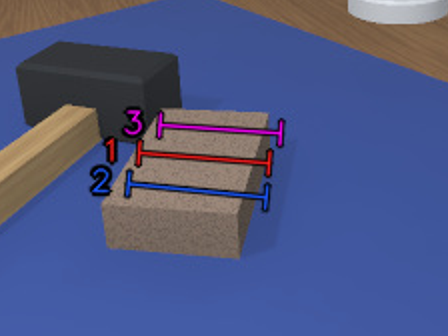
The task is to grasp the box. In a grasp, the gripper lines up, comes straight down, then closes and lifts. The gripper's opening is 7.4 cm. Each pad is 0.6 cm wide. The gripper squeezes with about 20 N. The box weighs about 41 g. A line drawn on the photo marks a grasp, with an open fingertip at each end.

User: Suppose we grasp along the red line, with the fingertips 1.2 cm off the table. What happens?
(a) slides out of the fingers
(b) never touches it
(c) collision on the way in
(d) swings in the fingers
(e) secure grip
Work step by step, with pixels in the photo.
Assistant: Open fingertips: [139, 152] and [269, 163]
Way in: clear.
The fingers overlap it by 1.2 cm from their tips.
Width at the pads: 6.4 cm
Once gripped, the pads press on it head-on.
Weight: about 41 g
Center of mass: [195, 174], 1.7 cm horizontally from the middle of where it's gripped
The pads can hold that.
Answer: e
